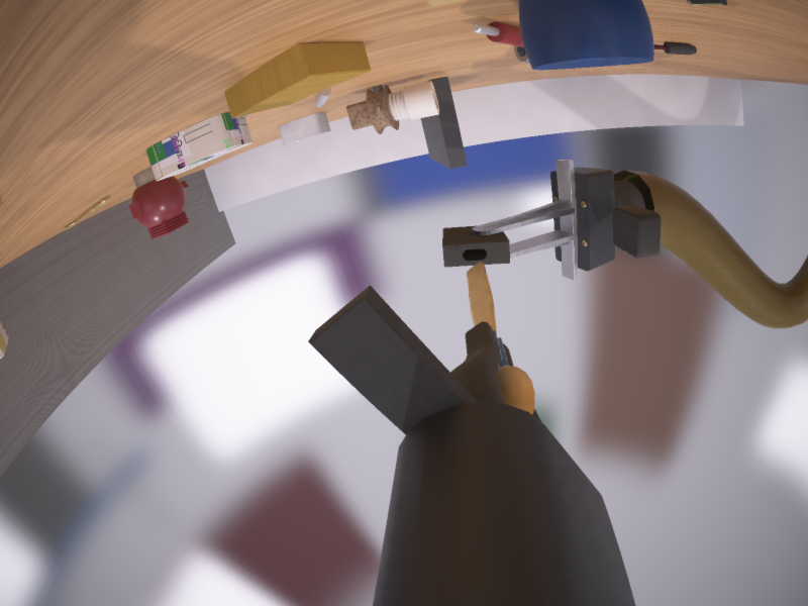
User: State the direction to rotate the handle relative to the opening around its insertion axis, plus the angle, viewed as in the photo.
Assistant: clockwise, 34.3°
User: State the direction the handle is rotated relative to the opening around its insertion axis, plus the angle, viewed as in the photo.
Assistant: counterclockwise, 34.3°
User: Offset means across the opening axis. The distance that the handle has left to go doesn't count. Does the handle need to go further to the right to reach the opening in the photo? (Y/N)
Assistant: Y
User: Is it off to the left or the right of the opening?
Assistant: left
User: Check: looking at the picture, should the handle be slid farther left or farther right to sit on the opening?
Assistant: Farther right
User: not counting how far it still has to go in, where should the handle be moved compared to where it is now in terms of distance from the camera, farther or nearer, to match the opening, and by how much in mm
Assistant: nearer, 5 mm
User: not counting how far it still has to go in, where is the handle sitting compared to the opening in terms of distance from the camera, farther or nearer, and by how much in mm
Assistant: farther, 5 mm
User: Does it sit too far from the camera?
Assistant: Yes.
